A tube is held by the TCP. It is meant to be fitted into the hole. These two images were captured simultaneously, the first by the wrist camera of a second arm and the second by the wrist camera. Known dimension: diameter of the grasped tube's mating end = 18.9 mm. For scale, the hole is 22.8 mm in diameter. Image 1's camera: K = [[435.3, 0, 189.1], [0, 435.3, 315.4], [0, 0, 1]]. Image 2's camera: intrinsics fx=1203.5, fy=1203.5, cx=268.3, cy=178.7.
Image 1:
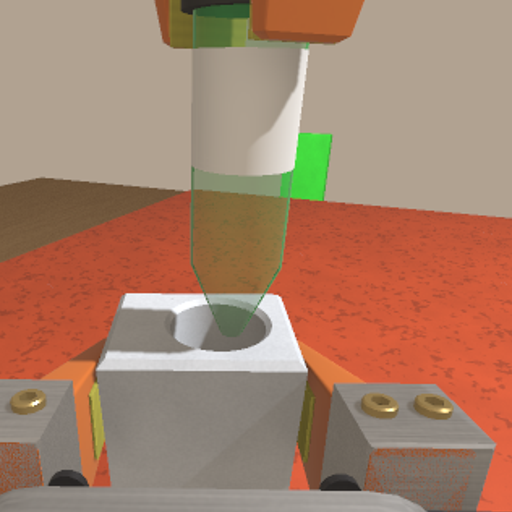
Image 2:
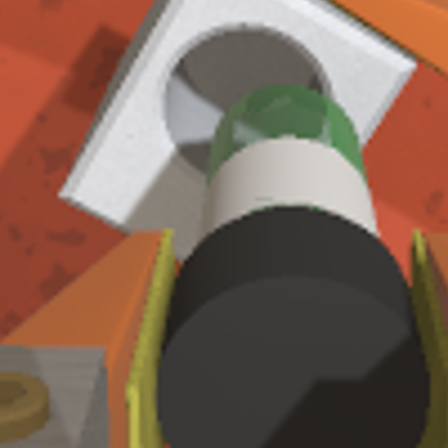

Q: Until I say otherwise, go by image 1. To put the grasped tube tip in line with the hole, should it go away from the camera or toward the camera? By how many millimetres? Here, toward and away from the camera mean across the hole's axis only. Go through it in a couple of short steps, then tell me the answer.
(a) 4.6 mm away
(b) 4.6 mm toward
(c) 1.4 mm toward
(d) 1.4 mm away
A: Image 1: tip at (230, 331), hole at (217, 321)
Image 2: tip at (283, 113), hole at (244, 112)
Let g be the gap along the axis, d the offset away from image 1's camera, and s the offset to the right in image 1
s ≈ 3.1 mm
In image 1 it looks -2.2 mm out along the axis: 0.87 g + 0.5 d - 0.01 s = -2.2
In image 2 it looks 5.5 mm across the axis (right is positive): -0.88 d + 0.48 s = 5.5
Solving: g = 0.1 mm, d = -4.6 mm
So: a

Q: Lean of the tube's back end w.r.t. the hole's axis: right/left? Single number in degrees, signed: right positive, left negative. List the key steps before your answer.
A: Tip at (230, 331)
50 mm back along its center line: (247, 81)
If it were straight, that would be at (244, 81)
The difference has a component of 3.6 px right
At about 5.9 px/mm, that's 3.6 / 5.9 = 0.6 mm
Its back end leans asin(0.6 / 50) = 1° that way, so its tip points left
So: 1

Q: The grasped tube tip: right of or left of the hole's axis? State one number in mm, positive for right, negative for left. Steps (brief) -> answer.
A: Tip at (230, 331), hole at (217, 321)
Gap along the axis ≈ 0.2 mm
Pushed straight in, it lands at (230, 332)
Its miss has a component of 13.4 px right
Scale that way ≈ 4.32 px/mm
Offset = 13.4 / 4.32 = 3.1 mm
So: 3.1
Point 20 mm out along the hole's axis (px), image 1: (220, 240)
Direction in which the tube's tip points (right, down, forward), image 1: [-0.01, 0.87, 0.49]
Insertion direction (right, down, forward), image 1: [0.00, 0.87, 0.49]
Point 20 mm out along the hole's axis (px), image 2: (238, 164)
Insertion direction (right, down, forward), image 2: [0.01, -0.37, 0.93]
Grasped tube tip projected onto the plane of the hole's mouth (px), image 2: (283, 112)
